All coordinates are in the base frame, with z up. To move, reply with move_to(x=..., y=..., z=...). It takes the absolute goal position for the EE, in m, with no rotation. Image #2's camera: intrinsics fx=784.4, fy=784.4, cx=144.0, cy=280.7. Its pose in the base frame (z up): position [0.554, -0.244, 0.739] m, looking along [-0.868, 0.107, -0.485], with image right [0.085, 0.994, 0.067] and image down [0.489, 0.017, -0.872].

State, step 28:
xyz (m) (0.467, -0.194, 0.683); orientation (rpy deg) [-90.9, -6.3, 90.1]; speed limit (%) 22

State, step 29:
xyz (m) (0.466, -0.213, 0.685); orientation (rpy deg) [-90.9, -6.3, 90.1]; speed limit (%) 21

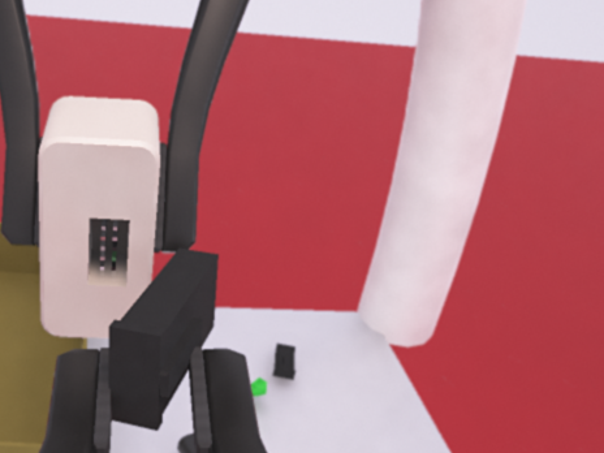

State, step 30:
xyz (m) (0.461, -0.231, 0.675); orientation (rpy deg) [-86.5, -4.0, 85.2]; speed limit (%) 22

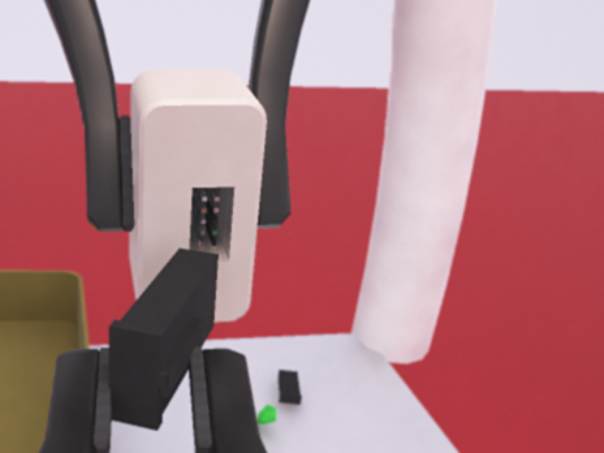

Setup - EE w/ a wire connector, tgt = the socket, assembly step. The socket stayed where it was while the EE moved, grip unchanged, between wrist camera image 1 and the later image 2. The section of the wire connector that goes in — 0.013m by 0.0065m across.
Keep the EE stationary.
move_to(x=0.461, y=-0.231, z=0.675)
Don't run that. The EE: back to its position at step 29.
move_to(x=0.466, y=-0.213, z=0.685)
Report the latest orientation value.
[-86.5, -4.0, 85.2]
